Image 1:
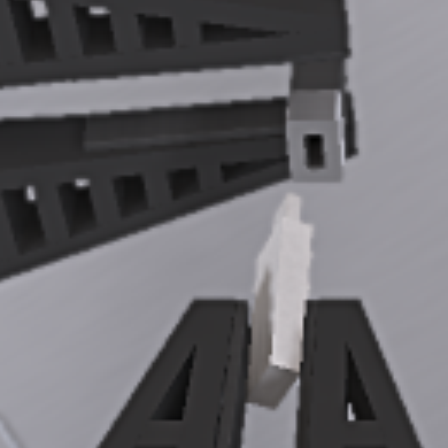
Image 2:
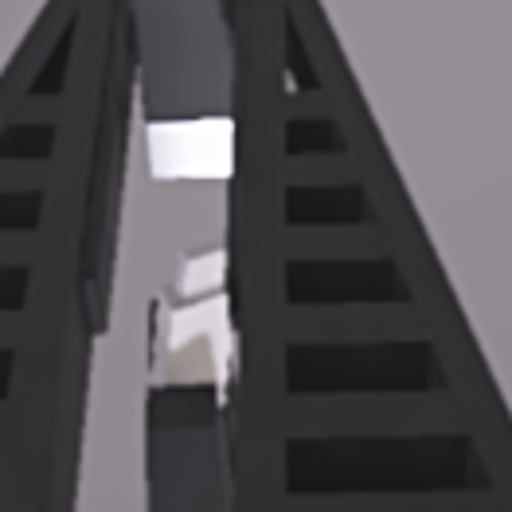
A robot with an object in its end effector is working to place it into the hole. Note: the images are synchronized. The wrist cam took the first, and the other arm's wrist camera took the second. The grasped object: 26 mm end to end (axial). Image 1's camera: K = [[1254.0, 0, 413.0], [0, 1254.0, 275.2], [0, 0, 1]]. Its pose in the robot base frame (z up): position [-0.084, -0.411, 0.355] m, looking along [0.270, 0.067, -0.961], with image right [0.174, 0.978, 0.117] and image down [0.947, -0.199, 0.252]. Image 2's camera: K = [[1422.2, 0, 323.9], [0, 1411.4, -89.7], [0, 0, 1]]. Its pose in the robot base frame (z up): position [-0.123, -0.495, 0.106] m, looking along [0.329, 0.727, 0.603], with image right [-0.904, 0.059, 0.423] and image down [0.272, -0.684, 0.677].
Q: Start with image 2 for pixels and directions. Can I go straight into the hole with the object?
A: Not yet. Swing the object's tail end 8° right, pivoting on its tip. Twist it 28° counterclockwise, as seen from its tail end. Move the object 2.6 mm farther from the camera. Then push it straight in.
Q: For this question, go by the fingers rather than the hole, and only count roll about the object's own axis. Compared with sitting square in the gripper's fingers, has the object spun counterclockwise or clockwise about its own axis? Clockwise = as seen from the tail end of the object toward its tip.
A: Clockwise
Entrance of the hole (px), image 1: (314, 152)
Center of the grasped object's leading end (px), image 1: (287, 206)
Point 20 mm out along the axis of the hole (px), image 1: (306, 254)
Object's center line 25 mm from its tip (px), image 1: (273, 377)
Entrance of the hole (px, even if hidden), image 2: (197, 152)
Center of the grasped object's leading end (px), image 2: (203, 250)
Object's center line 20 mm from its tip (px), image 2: (188, 376)
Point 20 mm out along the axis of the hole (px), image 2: (207, 288)
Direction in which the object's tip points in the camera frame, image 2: [0.13, -0.83, -0.54]
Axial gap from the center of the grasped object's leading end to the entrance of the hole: 11.2 mm
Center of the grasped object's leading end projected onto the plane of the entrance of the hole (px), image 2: (197, 170)
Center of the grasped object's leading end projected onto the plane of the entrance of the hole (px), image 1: (293, 152)
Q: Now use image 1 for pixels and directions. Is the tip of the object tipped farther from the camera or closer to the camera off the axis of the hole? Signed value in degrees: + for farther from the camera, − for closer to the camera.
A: -8
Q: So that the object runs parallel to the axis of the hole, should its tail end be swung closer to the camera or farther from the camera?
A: Closer
